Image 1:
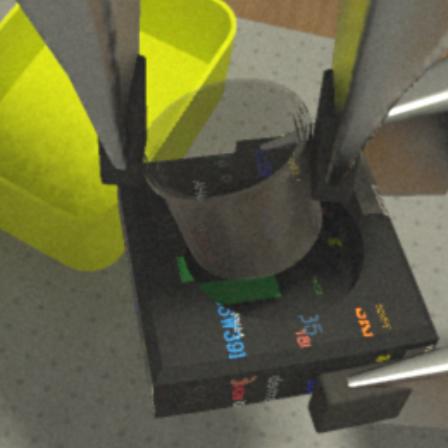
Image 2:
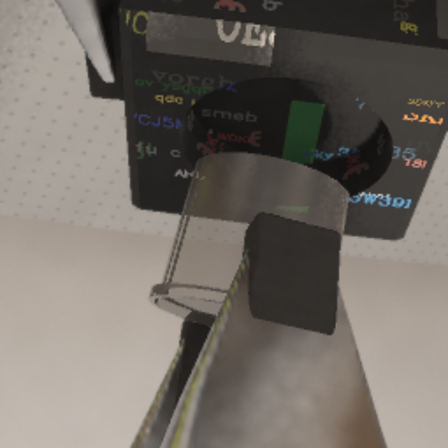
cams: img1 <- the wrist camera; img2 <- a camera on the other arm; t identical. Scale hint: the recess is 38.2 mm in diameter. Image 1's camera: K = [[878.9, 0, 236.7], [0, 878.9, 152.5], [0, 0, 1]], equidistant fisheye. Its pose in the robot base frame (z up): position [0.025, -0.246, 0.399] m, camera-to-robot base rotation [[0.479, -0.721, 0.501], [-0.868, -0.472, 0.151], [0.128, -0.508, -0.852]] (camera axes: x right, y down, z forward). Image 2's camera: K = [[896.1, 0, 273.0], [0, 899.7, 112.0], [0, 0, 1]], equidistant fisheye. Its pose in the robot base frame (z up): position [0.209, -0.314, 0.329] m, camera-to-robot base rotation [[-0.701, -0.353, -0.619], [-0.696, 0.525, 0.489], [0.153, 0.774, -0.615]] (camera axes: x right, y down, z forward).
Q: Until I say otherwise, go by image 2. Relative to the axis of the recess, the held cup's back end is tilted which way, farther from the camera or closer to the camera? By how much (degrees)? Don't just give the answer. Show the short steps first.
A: If it were straight, the held cup would be seen about 56° from end-on
It's seen about 72° from end-on
Its back end leans 72 - 56 = 16° farther from the camera, so its leading end points closer to the camera
=> farther, 16°

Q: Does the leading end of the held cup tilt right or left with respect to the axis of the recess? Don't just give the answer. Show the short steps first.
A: Leading end at (272, 183)
10 mm back along its center line: (260, 236)
If it were straight, that would be at (267, 231)
The difference has a component of 6.4 px left
At about 5.77 px/mm, that's 6.4 / 5.77 = 1.1 mm
Its back end leans asin(1.1 / 10) = 6° that way, so its leading end points right
=> right

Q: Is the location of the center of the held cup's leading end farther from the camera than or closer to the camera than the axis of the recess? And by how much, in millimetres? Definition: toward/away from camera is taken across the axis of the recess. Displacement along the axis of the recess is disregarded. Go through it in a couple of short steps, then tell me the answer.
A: Image 2: leading end at (272, 183), recess at (285, 147)
Image 1: leading end at (254, 225), recess at (273, 244)
Let g be the gap along the axis, d the offset away from image 2's camera, and s the offset to the right in image 2
s ≈ -1.8 mm
In image 2 it looks 6.5 mm out along the axis: 0.81 g + 0.59 d = 6.5
In image 1 it looks -4.5 mm across the axis (right is positive): -0.93 d + 0.38 s = -4.5
Solving: g = 5.0 mm, d = 4.1 mm
=> farther, 4.1 mm

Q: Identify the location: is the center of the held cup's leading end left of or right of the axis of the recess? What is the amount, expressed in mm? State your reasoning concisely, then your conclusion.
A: Leading end at (272, 183), recess at (285, 147)
Gap along the axis ≈ 5.0 mm
Pushed straight in, it lands at (274, 160)
Its miss has a component of 9.9 px left
Scale that way ≈ 5.56 px/mm
Offset = 9.9 / 5.56 = 1.8 mm
=> left, 1.8 mm
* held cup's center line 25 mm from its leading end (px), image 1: (224, 137)
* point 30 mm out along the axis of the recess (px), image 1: (288, 142)
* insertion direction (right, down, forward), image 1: [-0.06, 0.69, 0.72]
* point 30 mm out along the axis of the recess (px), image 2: (270, 299)
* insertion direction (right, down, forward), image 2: [0.09, -0.78, 0.62]
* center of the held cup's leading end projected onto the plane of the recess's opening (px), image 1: (252, 240)
